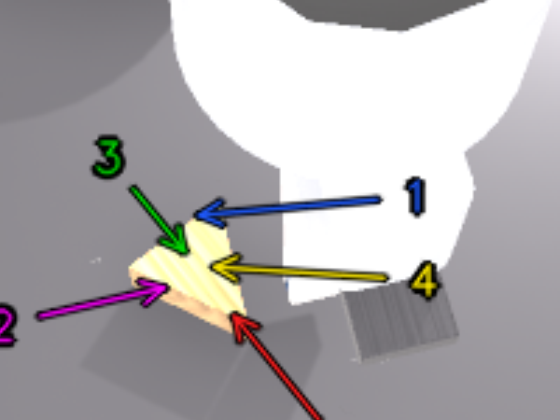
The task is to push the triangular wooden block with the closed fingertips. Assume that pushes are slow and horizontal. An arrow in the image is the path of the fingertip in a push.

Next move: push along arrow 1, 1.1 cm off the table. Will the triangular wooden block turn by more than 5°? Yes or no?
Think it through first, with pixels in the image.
The push goes from [377, 199] to [199, 215].
In the image, it goes mostly left.
The center of mass is at [198, 272].
The push's line passes above the center of mass.
Pushing left, above the center of mass, turns it counterclockwise.
Answer: Yes
